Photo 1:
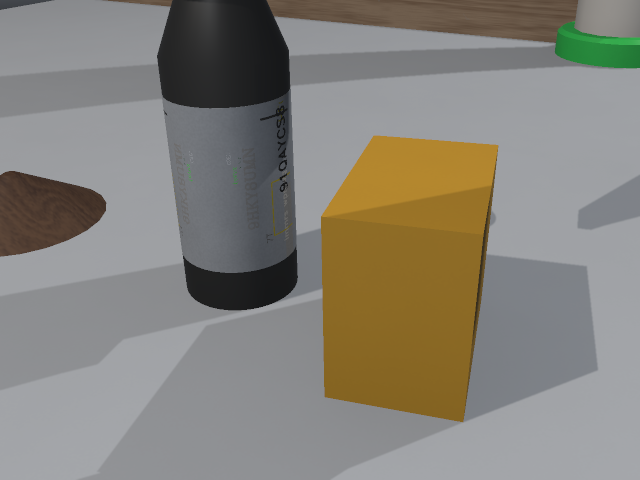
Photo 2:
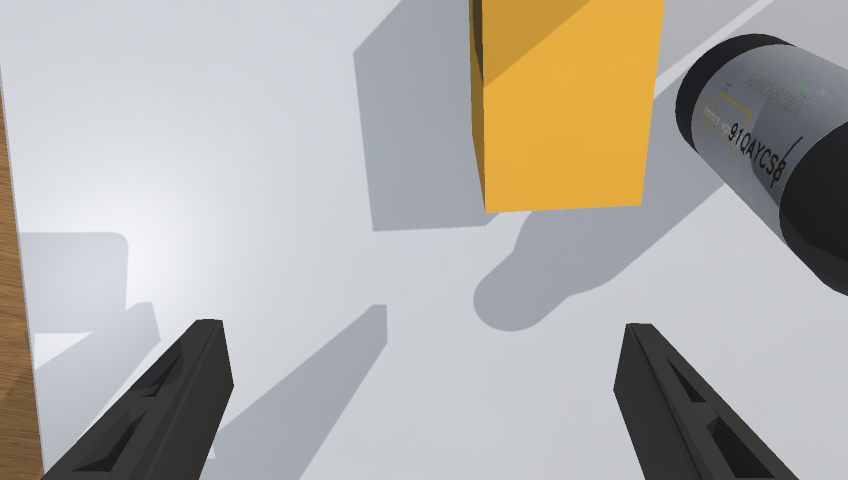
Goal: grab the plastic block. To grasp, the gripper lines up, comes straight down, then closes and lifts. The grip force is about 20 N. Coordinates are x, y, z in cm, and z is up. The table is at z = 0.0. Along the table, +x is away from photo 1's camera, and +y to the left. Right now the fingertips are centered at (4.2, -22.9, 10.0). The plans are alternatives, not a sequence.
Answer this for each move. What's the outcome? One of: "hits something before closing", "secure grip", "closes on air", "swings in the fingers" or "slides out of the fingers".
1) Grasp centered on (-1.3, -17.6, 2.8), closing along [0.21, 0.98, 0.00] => secure grip
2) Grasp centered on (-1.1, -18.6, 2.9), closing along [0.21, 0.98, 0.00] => secure grip
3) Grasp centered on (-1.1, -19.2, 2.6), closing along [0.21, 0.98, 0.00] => secure grip
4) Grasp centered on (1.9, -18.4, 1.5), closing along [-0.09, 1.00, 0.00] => secure grip
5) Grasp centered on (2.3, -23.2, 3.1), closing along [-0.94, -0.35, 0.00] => closes on air
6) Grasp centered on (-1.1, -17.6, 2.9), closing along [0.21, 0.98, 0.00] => secure grip
